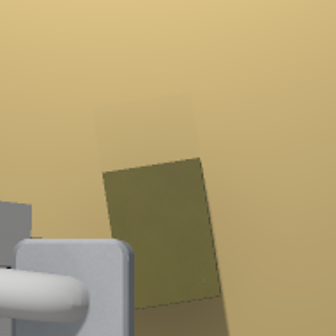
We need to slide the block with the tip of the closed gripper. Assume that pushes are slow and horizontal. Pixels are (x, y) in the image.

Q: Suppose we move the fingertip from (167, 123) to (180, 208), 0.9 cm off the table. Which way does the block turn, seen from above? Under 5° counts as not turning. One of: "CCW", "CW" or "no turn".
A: CW
